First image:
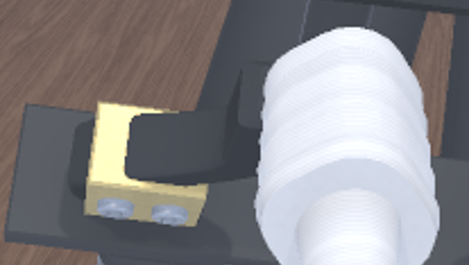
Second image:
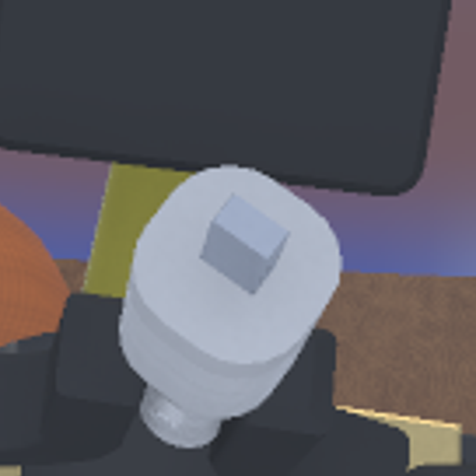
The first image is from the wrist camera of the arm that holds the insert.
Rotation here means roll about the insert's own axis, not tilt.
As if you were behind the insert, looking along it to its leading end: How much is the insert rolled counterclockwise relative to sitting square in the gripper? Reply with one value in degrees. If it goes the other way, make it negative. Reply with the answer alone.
30

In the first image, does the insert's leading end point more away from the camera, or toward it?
away
